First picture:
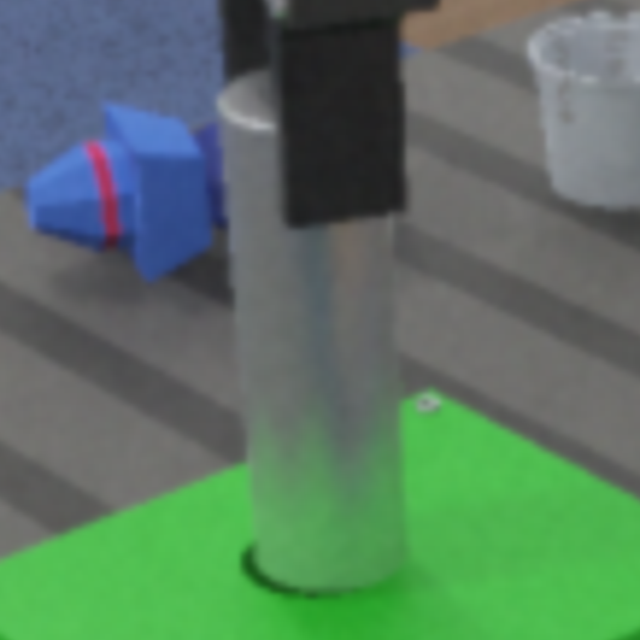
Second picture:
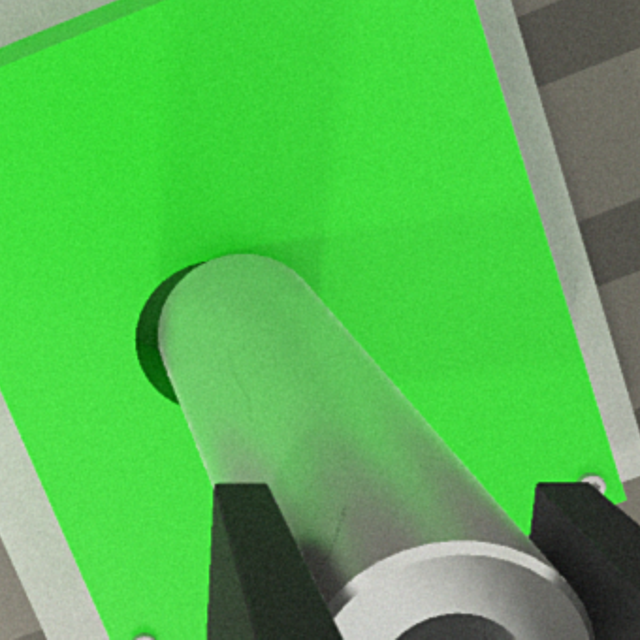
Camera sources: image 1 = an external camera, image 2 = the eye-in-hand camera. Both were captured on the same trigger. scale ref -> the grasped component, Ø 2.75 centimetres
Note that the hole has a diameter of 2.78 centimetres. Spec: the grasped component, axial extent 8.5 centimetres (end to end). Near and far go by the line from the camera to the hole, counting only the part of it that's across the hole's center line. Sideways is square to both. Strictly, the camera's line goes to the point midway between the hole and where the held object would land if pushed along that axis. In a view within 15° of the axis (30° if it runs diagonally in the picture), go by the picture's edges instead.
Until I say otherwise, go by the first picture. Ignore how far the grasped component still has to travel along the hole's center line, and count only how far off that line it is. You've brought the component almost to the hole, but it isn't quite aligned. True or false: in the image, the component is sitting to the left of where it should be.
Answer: False
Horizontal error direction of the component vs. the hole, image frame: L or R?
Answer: R
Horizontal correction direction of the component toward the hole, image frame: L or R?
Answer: L
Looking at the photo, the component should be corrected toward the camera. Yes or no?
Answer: No
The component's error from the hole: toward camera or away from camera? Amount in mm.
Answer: Toward camera, 2.7 mm.
